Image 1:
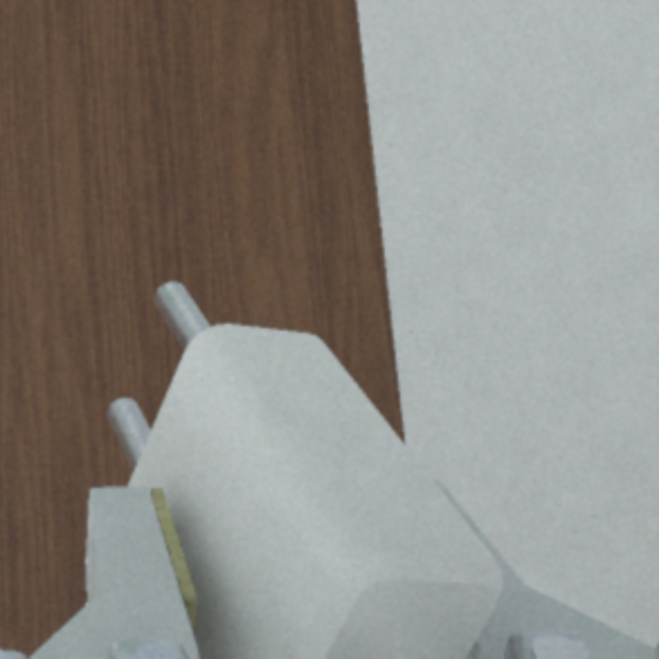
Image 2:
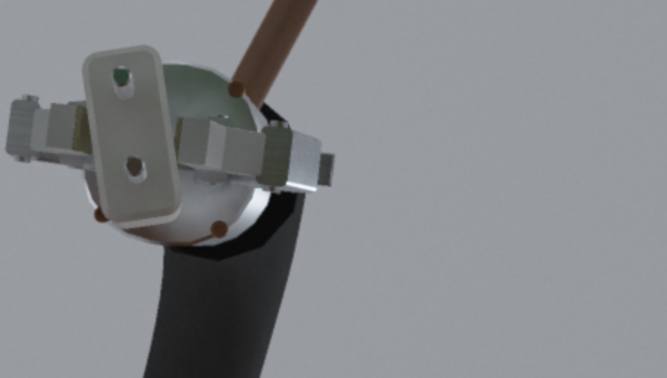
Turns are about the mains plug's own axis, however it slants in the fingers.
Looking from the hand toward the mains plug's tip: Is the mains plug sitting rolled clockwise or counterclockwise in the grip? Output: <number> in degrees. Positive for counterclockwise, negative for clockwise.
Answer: -16.1

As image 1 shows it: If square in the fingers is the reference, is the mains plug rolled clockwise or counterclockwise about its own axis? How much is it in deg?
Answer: Clockwise, 16.1 deg

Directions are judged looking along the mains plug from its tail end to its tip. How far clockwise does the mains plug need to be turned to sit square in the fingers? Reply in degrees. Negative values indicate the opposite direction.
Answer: -16.1
